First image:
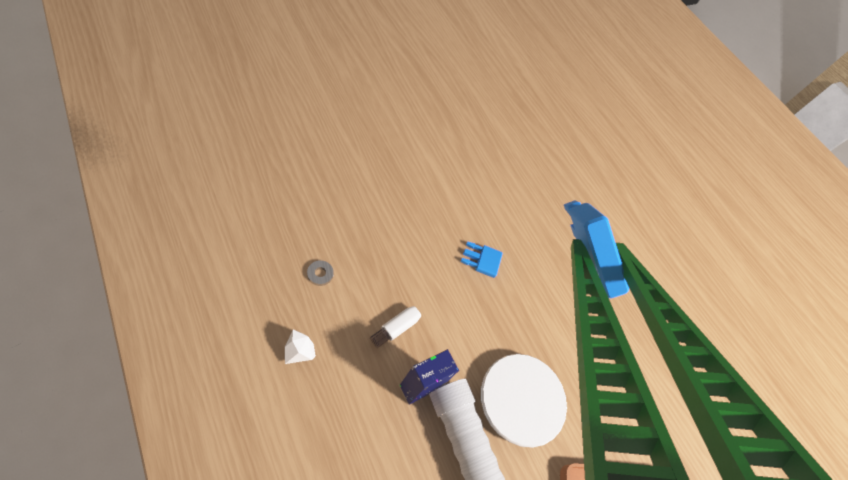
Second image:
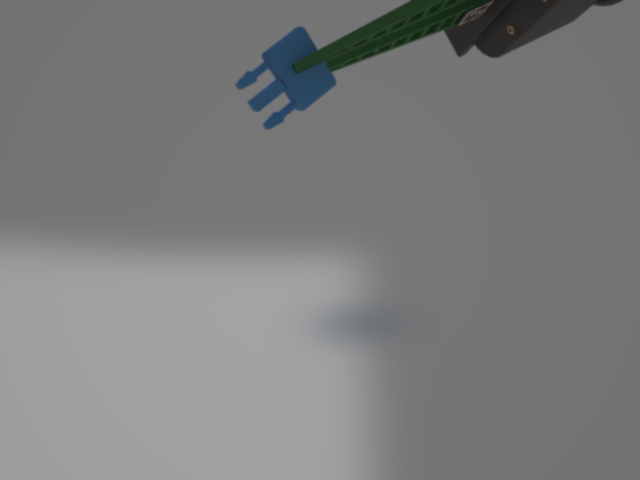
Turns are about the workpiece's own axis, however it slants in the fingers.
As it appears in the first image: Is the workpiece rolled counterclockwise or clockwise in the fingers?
counterclockwise
